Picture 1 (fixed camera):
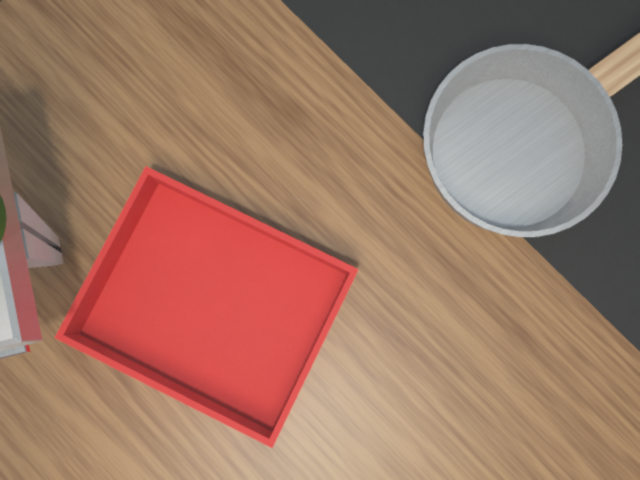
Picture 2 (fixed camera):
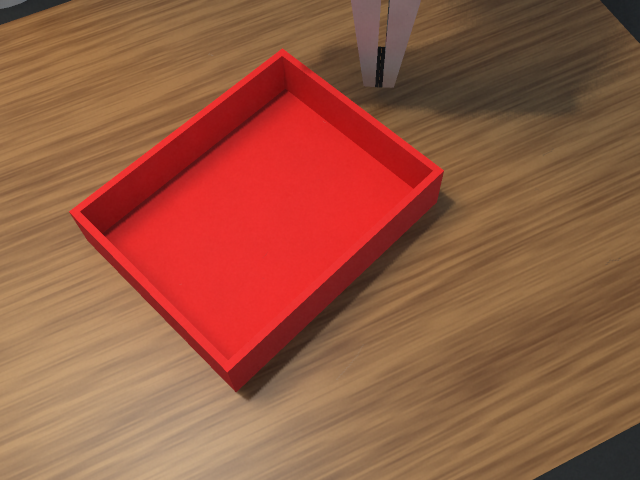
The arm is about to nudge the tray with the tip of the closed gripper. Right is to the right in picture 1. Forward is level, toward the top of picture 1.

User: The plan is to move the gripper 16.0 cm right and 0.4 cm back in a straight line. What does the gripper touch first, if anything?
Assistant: The tray
